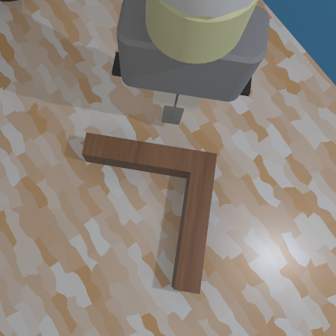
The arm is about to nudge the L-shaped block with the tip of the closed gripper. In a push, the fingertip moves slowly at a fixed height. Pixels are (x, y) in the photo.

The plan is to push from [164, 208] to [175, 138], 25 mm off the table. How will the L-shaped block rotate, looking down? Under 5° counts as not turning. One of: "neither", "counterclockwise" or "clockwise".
neither

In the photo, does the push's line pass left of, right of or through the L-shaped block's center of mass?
Through it

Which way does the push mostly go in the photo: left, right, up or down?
up
